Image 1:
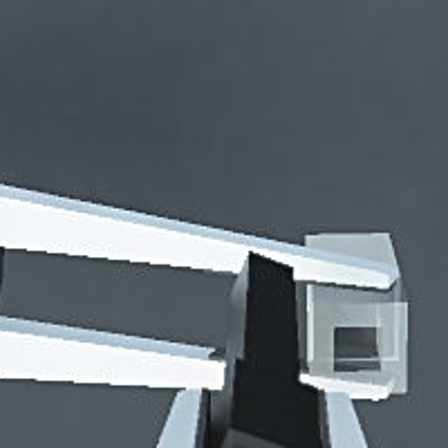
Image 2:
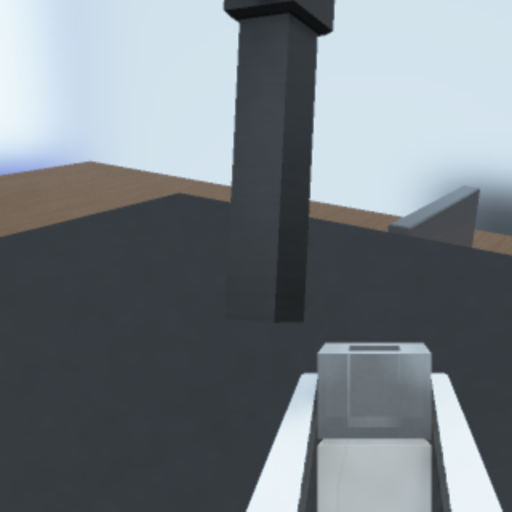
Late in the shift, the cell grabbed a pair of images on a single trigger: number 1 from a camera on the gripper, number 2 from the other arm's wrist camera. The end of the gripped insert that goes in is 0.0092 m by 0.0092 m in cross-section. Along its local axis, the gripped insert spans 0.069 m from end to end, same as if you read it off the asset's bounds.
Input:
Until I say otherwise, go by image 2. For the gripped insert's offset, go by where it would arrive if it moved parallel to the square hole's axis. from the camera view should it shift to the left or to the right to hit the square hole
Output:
to the right
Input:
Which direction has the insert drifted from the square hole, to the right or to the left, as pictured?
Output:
It has drifted to the left.
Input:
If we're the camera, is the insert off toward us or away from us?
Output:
toward us
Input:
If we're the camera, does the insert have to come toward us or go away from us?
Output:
away from us
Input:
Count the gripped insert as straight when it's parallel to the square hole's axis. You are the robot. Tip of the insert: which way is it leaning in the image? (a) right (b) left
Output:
b
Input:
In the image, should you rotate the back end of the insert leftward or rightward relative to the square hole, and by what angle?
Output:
Leftward, 3°
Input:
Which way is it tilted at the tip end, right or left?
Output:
left
